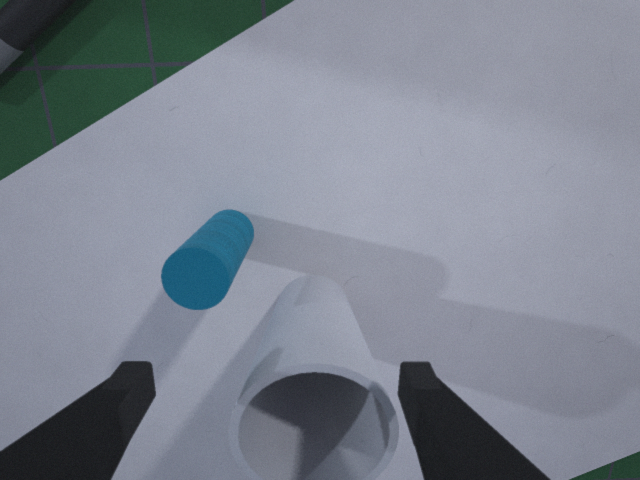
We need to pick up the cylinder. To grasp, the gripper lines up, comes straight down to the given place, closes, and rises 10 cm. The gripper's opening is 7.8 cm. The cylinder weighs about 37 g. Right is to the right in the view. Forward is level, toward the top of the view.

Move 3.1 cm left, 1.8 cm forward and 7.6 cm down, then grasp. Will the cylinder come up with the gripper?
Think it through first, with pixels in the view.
Open fingertips: [148, 249] and [305, 251]
Their height above the table: 3.3 cm
Way in: clear.
The fingers overlap it by 3.7 cm from their tips.
Width at the pads: 2.6 cm
Once gripped, the pads press on it head-on.
Weight: about 37 g
Center of mass: [216, 251], 0.0 cm horizontally from the middle of where it's gripped
The pads can hold that.
Answer: Yes

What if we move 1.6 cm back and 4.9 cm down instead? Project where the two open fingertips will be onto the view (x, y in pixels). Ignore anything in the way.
[202, 339] and [372, 340]

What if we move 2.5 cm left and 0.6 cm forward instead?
[70, 364] and [320, 365]

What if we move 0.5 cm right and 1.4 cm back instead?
[175, 415] and [410, 415]

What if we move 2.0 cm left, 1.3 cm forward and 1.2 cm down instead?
[104, 323] and [335, 324]

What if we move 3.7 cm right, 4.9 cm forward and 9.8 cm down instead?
[285, 179] and [431, 181]

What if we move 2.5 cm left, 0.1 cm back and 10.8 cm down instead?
[184, 263] and [316, 264]

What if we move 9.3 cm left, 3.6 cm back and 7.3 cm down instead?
[39, 349] and [189, 350]
